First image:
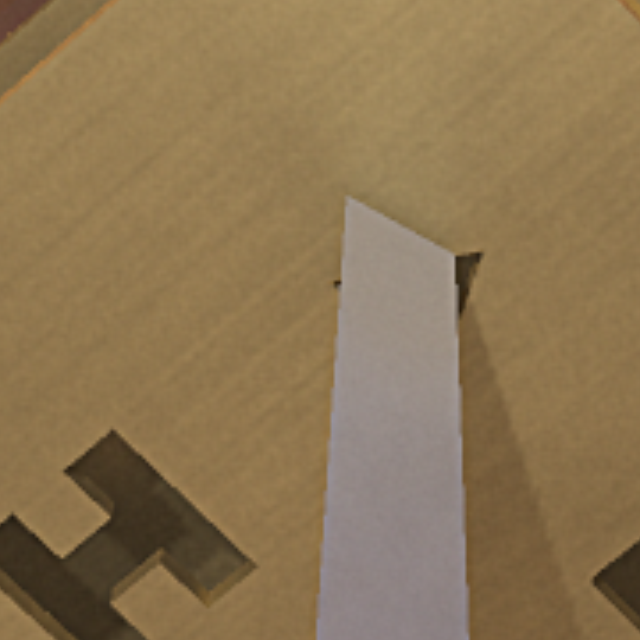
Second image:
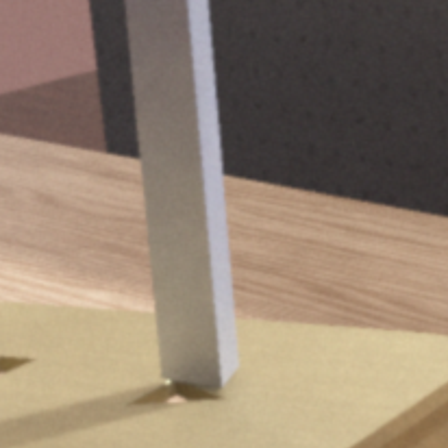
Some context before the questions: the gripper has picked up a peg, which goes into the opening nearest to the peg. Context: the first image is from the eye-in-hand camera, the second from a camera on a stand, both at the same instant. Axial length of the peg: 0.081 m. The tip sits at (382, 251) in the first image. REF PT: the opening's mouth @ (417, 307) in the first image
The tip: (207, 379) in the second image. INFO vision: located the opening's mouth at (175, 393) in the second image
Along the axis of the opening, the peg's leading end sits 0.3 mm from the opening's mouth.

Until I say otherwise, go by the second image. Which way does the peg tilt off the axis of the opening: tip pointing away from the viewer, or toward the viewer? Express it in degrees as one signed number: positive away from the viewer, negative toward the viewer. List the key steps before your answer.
If it were straight, the peg would be seen about 75° from end-on
It's seen about 75° from end-on
Its rear end leans 75 - 75 = 0°
So: 0

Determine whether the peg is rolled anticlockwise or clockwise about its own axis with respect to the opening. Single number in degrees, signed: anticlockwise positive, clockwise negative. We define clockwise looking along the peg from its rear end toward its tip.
-43

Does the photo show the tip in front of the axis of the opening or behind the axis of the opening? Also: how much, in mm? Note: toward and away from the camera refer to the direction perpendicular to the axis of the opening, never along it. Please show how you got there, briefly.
The second image: tip at (207, 379), opening at (175, 393)
The first image: tip at (382, 251), opening at (417, 307)
Let g be the gap along the axis, d the offset away from the second image's camera, and s the offset to the right in the second image
s ≈ 4.1 mm
In the second image it looks 1.5 mm out along the axis: 0.96 g + 0.27 d = 1.5
In the first image it looks -2.6 mm across the axis (right is positive): -0.94 d + 0.35 s = -2.6
Solving: g = 0.4 mm, d = 4.3 mm
So: behind, 4.3 mm

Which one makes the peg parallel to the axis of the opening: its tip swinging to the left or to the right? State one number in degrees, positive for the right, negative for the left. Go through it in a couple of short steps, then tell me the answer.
Tip at (207, 379)
30 mm back along its center line: (186, 140)
If it were straight, that would be at (193, 140)
The difference has a component of 7.0 px to the left
At about 8.27 px/mm, that's 7.0 / 8.27 = 0.8 mm
Its rear end leans asin(0.8 / 30) = 2° that way, so its tip points to the right
So: -2

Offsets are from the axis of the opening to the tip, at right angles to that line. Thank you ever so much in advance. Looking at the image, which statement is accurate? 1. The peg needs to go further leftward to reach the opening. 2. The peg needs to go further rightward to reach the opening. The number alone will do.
1
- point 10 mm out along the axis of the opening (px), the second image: (170, 314)
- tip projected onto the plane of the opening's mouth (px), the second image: (207, 382)
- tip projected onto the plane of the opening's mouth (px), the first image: (382, 249)
